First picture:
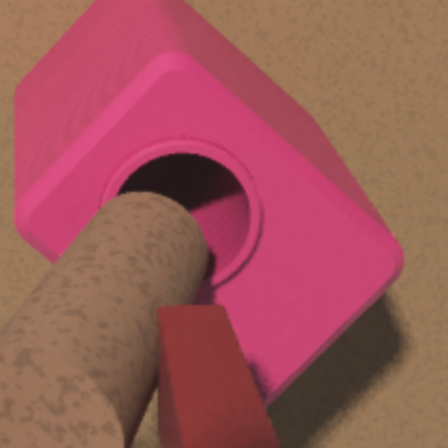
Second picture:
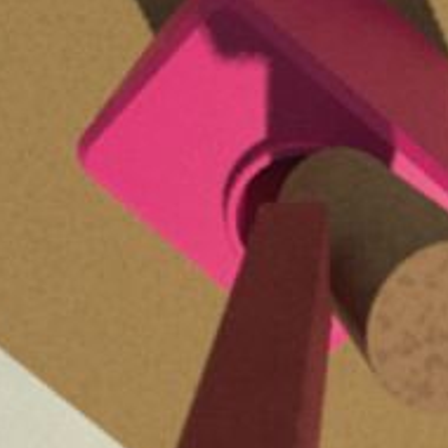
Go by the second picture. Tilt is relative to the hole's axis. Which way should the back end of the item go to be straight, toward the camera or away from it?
Away from the camera, by 8°.

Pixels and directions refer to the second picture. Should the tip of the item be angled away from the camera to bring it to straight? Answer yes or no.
no

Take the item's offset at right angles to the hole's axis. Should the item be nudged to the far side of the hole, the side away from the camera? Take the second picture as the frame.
Yes

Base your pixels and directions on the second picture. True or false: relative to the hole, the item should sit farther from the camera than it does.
True

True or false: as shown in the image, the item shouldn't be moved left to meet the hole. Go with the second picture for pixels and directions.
False

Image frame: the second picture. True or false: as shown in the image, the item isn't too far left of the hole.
True

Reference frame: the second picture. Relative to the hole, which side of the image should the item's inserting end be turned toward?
Right

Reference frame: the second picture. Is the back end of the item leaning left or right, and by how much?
Right, 18°
